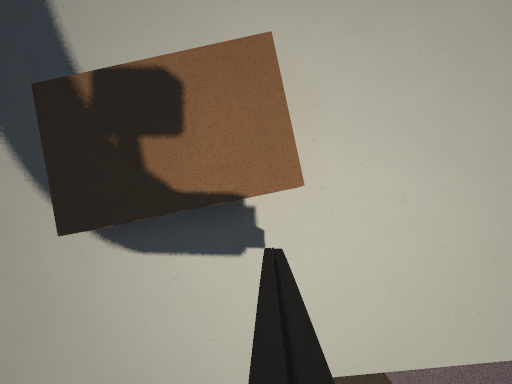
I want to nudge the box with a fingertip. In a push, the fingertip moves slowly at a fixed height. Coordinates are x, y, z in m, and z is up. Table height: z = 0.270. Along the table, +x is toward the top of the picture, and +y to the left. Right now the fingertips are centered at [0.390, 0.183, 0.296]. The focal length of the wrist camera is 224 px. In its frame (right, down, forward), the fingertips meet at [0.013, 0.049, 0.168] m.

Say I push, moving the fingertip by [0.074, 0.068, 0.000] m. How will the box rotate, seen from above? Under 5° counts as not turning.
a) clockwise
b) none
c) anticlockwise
b
